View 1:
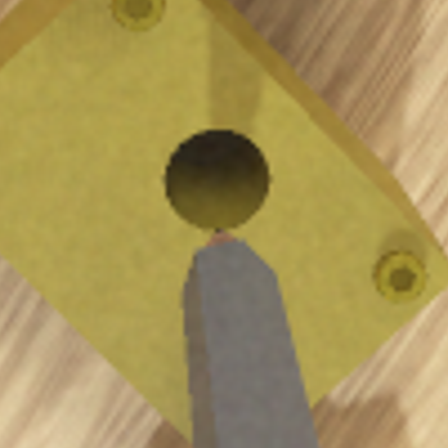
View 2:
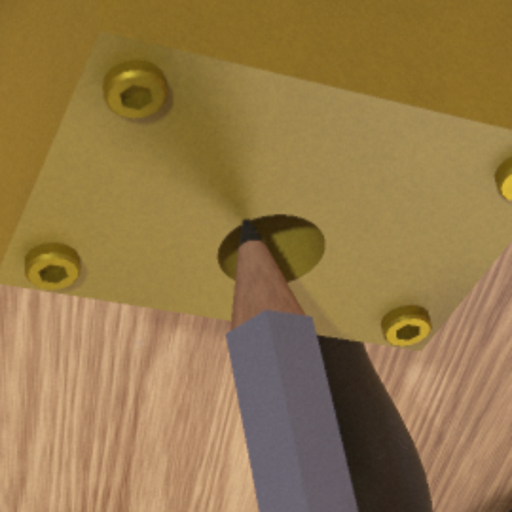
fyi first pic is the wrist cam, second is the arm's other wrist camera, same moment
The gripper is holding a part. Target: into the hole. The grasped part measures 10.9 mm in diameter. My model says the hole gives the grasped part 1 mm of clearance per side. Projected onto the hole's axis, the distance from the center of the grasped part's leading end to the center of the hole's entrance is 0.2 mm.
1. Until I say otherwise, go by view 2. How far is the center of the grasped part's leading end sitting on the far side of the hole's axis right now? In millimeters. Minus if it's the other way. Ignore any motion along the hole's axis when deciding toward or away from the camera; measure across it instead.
-6.3

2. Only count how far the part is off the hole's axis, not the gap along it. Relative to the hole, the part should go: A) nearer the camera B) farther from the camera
B

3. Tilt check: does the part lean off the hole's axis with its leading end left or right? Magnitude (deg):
left, 1°

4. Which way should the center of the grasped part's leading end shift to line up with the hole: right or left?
right

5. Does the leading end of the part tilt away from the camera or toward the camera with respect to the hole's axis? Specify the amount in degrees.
away, 1°
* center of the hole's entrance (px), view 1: (217, 180)
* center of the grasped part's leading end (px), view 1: (220, 232)
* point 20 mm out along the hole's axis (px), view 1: (231, 232)
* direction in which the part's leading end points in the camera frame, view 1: [0.00, -0.18, 0.98]
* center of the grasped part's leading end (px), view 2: (246, 221)
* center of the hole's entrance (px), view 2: (271, 251)
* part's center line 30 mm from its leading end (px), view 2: (291, 435)
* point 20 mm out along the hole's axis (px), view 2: (297, 388)
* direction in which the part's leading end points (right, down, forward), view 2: [-0.16, -0.81, 0.56]
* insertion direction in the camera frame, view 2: [-0.14, -0.82, 0.55]
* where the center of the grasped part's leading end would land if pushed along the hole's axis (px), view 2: (246, 220)
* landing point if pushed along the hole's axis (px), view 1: (220, 232)
